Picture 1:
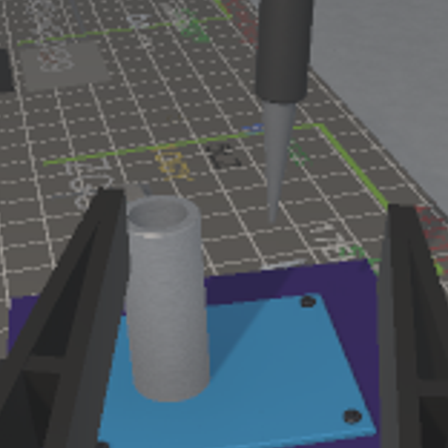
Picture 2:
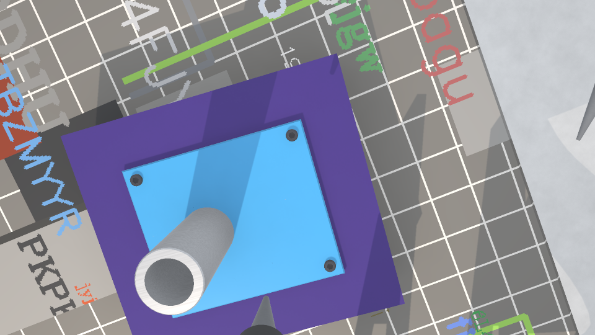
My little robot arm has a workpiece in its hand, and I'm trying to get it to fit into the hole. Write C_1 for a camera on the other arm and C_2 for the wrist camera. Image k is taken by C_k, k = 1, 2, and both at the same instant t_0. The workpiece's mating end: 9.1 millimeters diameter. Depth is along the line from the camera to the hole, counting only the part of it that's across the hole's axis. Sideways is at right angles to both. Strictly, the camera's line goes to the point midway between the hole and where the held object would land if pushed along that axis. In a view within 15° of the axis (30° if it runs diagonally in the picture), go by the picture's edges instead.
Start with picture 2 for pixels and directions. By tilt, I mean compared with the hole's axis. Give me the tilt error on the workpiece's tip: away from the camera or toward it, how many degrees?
Away from the camera, 6°
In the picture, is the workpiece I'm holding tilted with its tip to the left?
Yes
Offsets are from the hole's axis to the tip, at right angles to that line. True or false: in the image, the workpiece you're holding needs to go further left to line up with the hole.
True
